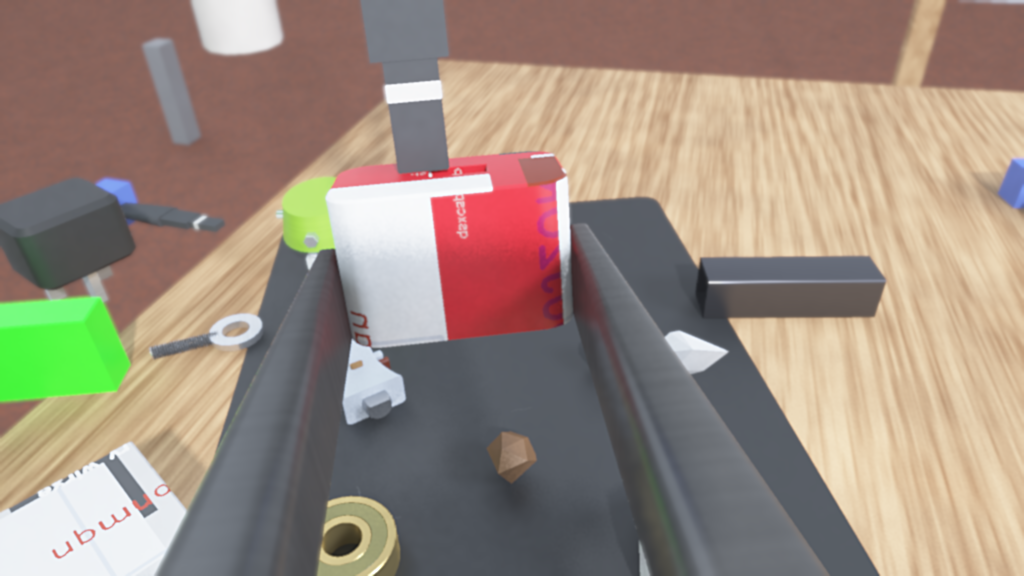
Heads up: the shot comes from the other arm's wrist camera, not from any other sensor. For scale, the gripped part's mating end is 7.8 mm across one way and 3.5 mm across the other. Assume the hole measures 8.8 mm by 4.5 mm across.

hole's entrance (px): [457, 170]
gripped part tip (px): [424, 168]
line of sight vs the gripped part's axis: 76°
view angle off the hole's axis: 76°
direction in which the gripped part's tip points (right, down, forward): [0.07, 0.91, 0.41]
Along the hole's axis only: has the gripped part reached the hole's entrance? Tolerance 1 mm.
yes
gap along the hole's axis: 0.1 mm
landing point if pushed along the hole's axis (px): [424, 169]
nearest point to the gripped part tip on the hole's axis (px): [457, 169]
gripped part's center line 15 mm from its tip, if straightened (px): [411, 66]
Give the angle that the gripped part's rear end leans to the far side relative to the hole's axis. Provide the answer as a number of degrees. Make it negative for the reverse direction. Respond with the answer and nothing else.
0
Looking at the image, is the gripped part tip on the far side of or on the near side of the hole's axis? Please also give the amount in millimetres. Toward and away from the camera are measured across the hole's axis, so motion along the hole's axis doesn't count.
2.4 mm to the far side
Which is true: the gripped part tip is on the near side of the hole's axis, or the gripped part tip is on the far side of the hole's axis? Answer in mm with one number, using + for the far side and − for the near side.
2.4
